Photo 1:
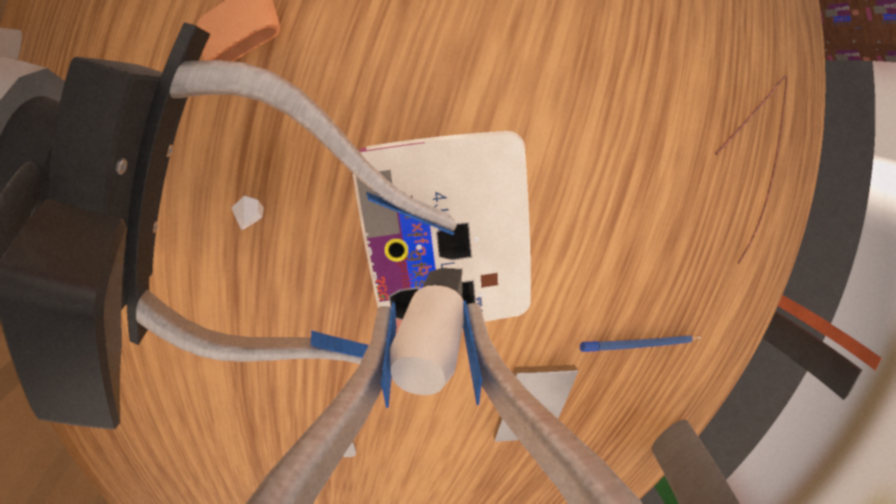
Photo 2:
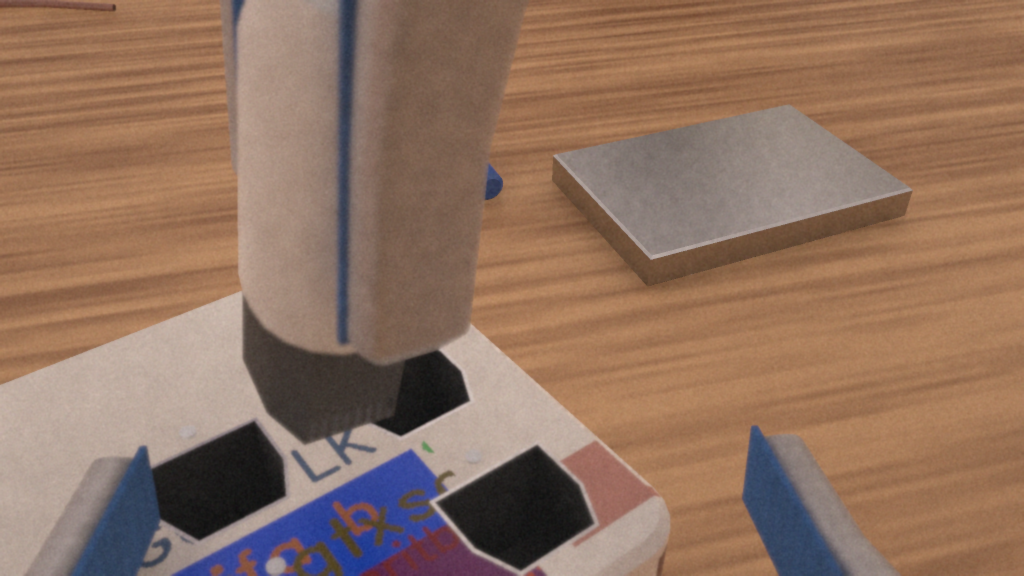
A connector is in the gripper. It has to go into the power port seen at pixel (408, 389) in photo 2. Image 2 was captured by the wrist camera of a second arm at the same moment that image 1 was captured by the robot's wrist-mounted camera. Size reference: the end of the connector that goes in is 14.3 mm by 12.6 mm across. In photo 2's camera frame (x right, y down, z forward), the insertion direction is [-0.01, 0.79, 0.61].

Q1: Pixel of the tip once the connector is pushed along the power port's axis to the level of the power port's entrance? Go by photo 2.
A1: (339, 466)
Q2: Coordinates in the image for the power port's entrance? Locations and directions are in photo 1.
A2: (460, 297)
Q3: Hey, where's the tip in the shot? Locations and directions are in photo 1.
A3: (445, 284)
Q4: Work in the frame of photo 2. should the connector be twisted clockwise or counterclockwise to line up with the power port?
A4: counterclockwise
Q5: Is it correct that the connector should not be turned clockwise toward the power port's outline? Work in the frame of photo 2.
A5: Yes
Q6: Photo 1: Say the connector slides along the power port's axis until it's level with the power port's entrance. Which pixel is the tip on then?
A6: (442, 271)
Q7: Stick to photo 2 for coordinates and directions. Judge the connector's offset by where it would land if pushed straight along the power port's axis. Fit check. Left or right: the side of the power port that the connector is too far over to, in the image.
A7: Left
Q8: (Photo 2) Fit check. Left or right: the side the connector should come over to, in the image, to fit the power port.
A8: Right
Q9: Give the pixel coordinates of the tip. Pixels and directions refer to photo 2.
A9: (327, 385)
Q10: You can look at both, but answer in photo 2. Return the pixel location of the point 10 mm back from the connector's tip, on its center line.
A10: (333, 327)
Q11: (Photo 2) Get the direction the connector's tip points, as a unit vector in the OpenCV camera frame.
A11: [-0.21, 0.66, 0.72]
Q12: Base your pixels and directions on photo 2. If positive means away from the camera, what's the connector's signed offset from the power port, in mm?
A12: -11.4 mm
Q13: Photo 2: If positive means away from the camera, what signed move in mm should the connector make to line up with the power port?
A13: +11.4 mm
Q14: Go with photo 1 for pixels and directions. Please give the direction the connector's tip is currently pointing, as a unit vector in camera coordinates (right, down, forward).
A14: [0.14, -0.39, 0.91]
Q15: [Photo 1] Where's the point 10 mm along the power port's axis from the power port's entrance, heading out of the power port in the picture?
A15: (463, 308)
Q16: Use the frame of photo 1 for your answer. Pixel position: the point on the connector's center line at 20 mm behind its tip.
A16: (436, 313)
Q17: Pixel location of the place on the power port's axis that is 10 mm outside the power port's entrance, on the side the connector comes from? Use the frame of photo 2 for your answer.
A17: (403, 329)
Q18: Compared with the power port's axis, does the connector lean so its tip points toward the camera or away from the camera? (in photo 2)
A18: Away
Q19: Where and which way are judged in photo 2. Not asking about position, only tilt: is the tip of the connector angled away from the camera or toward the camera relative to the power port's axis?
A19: Away
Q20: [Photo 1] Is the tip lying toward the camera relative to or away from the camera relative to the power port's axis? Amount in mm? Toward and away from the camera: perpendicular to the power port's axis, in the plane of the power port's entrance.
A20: 14.1 mm toward
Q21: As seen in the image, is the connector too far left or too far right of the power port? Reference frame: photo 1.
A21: Too far left
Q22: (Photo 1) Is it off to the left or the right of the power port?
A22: left
